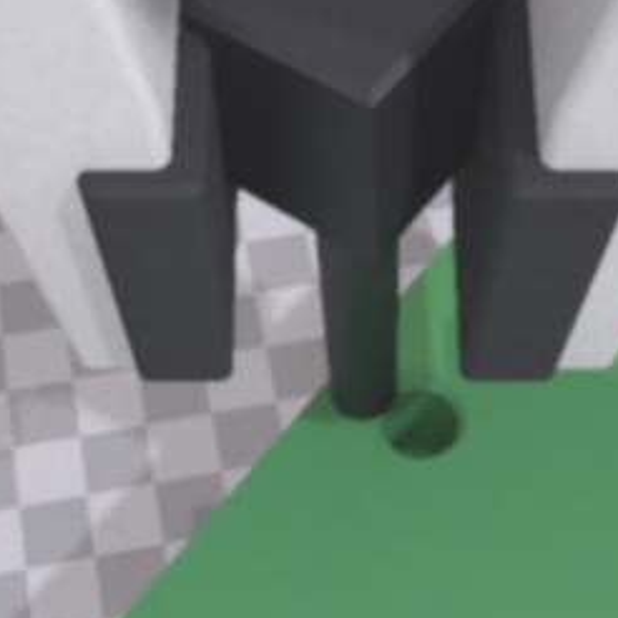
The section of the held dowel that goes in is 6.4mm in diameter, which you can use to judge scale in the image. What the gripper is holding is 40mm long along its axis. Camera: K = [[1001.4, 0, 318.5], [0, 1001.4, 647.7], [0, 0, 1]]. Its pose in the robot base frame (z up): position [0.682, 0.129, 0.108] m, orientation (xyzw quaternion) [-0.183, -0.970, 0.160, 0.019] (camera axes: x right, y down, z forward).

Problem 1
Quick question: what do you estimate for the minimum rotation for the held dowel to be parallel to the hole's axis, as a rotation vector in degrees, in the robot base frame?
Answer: [-2, -2, 0]

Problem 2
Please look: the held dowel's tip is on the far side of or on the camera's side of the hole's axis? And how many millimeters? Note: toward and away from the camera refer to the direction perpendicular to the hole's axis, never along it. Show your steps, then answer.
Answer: Leading end at (363, 391), hole at (420, 418)
Gap along the axis ≈ 0.3 mm
Pushed straight in, it lands at (363, 393)
Its miss has a component of 21.7 px away from the camera
Scale that way ≈ 9.26 px/mm
Offset = 21.7 / 9.26 = 2.3 mm
Answer: far side, 2.3 mm

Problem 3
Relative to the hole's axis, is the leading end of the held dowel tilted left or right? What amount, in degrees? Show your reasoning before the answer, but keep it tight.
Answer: Leading end at (363, 391)
30 mm back along its center line: (352, 127)
If it were straight, that would be at (373, 136)
The difference has a component of 21.1 px left
At about 15.11 px/mm, that's 21.1 / 15.11 = 1.4 mm
Its tail end leans asin(1.4 / 30) = 3° that way, so its leading end points right
Answer: right, 3 deg

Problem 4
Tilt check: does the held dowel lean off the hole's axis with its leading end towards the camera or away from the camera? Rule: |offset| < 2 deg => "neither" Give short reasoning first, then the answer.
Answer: Leading end at (363, 391)
30 mm back along its center line: (352, 127)
If it were straight, that would be at (373, 136)
The difference has a component of 7.7 px away from the camera
At about 11.9 px/mm, that's 7.7 / 11.9 = 0.6 mm
Its tail end leans asin(0.6 / 30) = 1° that way, so its leading end points towards the camera
Answer: neither

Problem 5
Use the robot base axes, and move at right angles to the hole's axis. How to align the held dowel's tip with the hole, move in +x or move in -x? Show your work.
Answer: Move right ≈ 5.5 mm, along [-0.89, 0.45, 0.00]
Move away from the camera ≈ -2.3 mm, along [-0.45, -0.89, 0.00]
x: 5.5 × -0.89 + -2.3 × -0.45 = -3.9 mm
Answer: -x

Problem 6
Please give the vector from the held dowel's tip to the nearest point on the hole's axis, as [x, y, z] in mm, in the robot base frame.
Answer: [-3.8, 4.6, 0.0]

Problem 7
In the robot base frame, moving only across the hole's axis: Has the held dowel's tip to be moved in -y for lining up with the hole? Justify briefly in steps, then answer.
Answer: Move right ≈ 5.5 mm, along [-0.89, 0.45, 0.00]
Move away from the camera ≈ -2.3 mm, along [-0.45, -0.89, 0.00]
y: 5.5 × 0.45 + -2.3 × -0.89 = 4.5 mm
Answer: no
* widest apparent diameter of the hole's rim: 78 px
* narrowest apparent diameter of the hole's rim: 68 px
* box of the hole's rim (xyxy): [381, 385, 459, 453]
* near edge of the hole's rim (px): (417, 453)
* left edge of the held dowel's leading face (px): (330, 389)
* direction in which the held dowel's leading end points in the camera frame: [0.07, 0.34, 0.94]
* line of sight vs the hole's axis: 32 deg
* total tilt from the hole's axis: 3 deg
